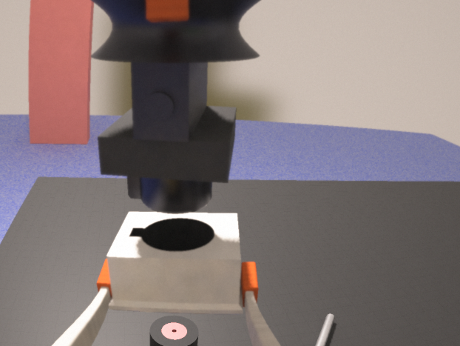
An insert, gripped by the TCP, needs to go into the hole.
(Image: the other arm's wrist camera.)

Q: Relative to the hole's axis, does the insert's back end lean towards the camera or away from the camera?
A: towards

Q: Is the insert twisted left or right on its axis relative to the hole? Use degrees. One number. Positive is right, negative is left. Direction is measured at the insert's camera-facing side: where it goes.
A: -5

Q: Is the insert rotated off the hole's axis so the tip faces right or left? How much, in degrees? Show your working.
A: Tip at [176, 197]
50 mm back along its center line: [175, 64]
If it were straight, that would be at [172, 63]
The difference has a component of 2.5 px right
At about 2.92 px/mm, that's 2.5 / 2.92 = 0.9 mm
Its back end leans asin(0.9 / 50) = 1° that way, so its tip points left
=> 1 deg left

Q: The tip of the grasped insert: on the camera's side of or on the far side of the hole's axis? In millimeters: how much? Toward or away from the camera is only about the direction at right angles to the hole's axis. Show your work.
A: Tip at [176, 197], hole at [177, 233]
Gap along the axis ≈ 12.4 mm
Pushed straight in, it lands at [177, 227]
Its miss has a component of 5.9 px away from the camera
Scale that way ≈ 1.17 px/mm
Offset = 5.9 / 1.17 = 5.0 mm
=> 5.0 mm to the far side

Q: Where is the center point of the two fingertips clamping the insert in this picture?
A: [179, 30]

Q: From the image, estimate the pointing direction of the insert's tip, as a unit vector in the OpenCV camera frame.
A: [-0.02, 0.92, 0.39]

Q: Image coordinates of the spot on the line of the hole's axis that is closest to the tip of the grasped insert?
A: [176, 203]
